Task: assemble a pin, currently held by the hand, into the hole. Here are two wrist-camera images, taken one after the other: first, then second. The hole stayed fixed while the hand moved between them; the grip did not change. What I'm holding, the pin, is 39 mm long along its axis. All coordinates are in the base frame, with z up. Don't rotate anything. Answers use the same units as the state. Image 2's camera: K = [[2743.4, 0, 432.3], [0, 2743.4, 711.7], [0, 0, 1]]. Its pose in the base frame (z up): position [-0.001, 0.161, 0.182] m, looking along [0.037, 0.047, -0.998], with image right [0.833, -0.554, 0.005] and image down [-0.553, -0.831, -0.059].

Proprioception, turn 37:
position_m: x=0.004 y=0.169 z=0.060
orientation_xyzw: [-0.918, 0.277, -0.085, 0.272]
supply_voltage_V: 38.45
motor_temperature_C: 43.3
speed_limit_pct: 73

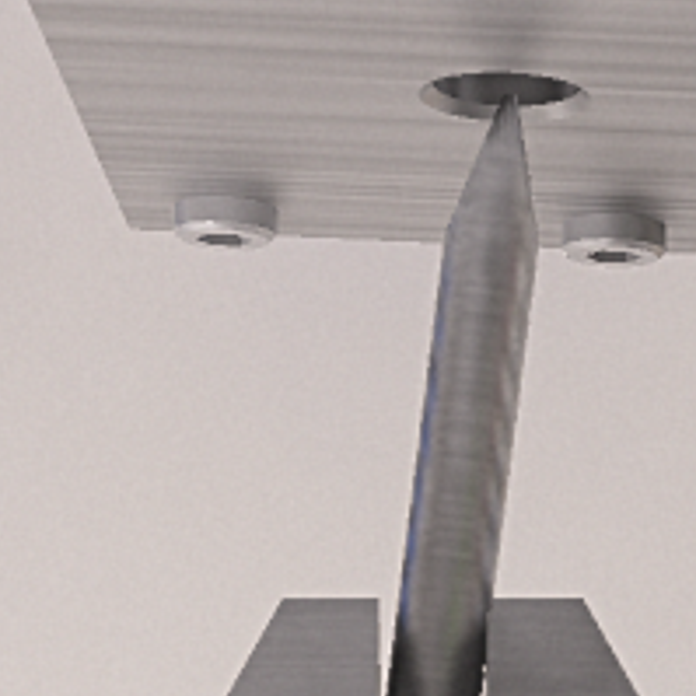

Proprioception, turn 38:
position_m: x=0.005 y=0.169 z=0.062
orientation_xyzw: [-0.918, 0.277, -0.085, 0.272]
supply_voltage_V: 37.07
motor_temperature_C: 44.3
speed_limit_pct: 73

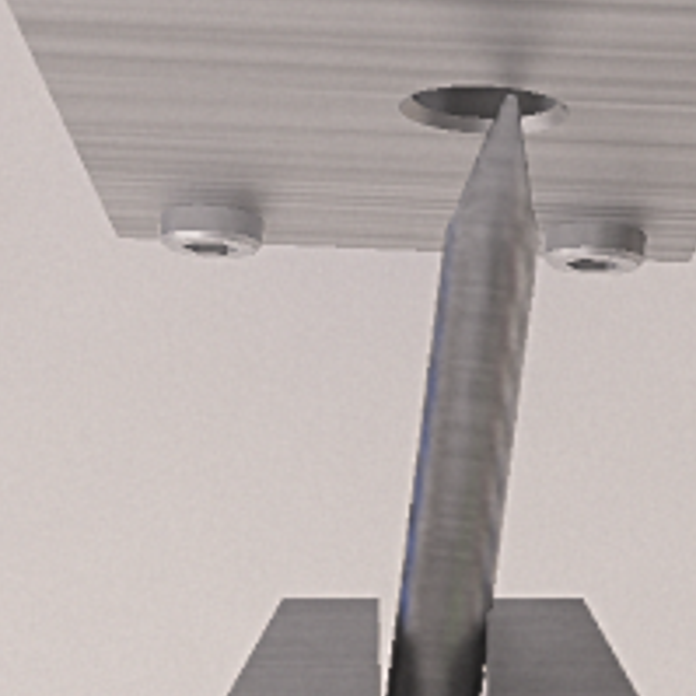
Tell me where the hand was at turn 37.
x=0.004 y=0.169 z=0.060
